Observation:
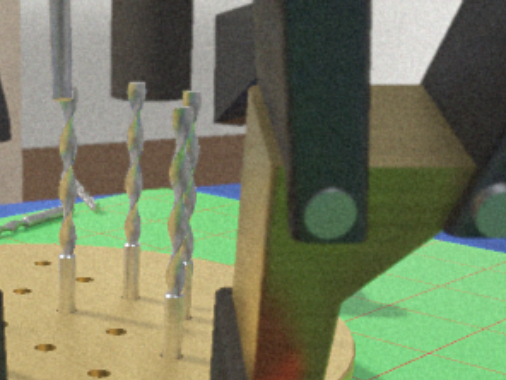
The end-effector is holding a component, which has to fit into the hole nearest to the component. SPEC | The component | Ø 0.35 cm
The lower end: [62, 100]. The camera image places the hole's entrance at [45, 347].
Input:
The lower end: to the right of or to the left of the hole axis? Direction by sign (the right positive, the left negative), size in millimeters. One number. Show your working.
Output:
Lower end at [62, 100], hole at [45, 347]
Gap along the axis ≈ 42.7 mm
Pushed straight in, it lands at [61, 350]
Its miss has a component of 15.7 px to the right
Scale that way ≈ 5.67 px/mm
Offset = 15.7 / 5.67 = 2.8 mm
=> 2.8
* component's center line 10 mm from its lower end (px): [60, 35]
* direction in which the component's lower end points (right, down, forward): [0.03, 0.95, 0.30]
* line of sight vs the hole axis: 71 deg
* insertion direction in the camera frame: [-0.01, 0.92, 0.38]
